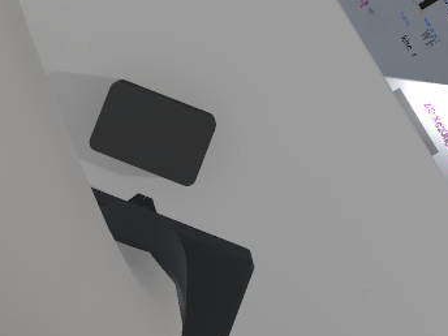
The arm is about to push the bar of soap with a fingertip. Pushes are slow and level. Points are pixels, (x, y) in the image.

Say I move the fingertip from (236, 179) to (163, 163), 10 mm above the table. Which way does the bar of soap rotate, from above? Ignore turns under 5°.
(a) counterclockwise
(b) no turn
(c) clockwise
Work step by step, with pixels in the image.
In the image, it goes mostly left.
The center of mass is at (153, 131).
The push's line passes below the center of mass.
Pushing left, below the center of mass, turns it clockwise.
Answer: c
